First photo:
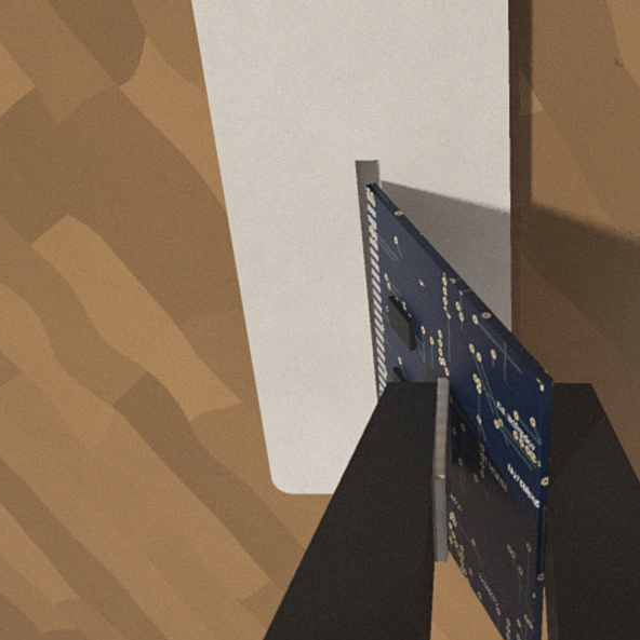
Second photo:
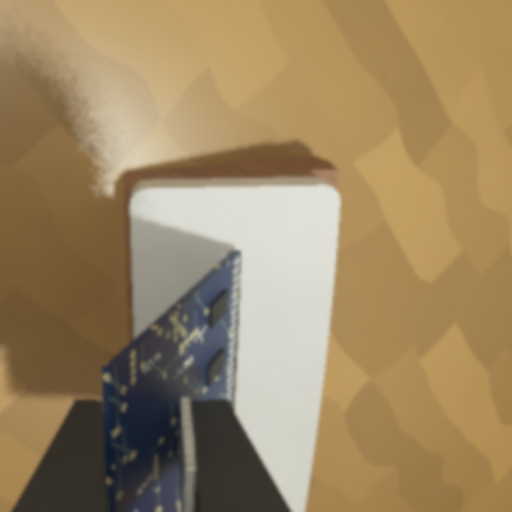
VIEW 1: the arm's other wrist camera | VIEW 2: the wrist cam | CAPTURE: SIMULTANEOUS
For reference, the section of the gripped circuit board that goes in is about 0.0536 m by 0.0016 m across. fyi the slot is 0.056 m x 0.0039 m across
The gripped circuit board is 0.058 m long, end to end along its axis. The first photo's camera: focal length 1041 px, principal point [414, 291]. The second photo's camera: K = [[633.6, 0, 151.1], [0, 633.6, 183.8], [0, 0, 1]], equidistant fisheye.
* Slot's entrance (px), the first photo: [379, 308]
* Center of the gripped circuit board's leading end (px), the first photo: [379, 323]
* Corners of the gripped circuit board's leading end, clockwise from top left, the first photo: [365, 188], [375, 186], [390, 438], [382, 441]
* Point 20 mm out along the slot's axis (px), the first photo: [368, 377]
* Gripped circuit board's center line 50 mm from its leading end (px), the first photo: [514, 510]
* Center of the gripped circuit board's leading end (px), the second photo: [231, 355]
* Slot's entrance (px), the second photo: [229, 358]
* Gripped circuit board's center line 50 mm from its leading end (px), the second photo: [131, 480]
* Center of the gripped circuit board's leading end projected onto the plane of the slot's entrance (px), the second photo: [230, 351]
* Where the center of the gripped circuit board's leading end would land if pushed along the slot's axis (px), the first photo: [380, 317]

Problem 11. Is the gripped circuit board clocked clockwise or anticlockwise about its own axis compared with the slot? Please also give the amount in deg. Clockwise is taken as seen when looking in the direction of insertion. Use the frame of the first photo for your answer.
Clockwise, 1°

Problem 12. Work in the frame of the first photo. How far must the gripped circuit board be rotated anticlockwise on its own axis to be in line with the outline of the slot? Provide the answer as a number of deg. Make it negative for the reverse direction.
1

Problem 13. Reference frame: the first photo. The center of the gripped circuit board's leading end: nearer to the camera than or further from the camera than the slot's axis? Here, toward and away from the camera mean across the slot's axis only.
Further

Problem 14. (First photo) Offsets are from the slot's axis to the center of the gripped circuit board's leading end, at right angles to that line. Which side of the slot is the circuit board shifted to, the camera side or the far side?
The far side, 1.9 mm.

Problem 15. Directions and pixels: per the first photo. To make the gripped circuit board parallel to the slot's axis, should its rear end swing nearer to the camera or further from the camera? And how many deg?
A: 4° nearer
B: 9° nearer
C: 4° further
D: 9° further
C

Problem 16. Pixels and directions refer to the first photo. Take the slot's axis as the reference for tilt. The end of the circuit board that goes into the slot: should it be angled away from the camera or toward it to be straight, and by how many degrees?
Toward the camera, 4°

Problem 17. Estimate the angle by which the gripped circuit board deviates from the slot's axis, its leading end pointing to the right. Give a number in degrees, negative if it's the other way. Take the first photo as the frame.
-26

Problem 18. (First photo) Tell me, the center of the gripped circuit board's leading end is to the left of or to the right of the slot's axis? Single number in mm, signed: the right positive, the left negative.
0.3

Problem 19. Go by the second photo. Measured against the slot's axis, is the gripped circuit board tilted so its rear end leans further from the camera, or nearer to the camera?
Nearer

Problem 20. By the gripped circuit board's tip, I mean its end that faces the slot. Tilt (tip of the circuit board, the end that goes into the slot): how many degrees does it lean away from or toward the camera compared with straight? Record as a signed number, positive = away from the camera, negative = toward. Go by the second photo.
8°
